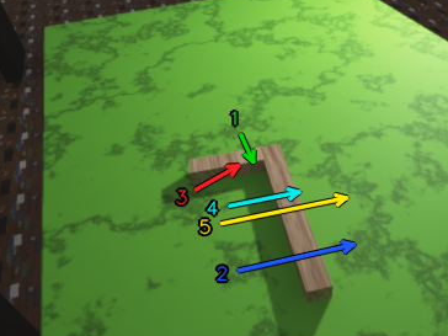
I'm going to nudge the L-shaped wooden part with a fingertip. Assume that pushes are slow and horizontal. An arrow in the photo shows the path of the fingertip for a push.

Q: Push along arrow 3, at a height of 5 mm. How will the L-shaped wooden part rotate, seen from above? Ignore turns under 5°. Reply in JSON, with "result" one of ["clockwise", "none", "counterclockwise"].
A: {"result": "clockwise"}
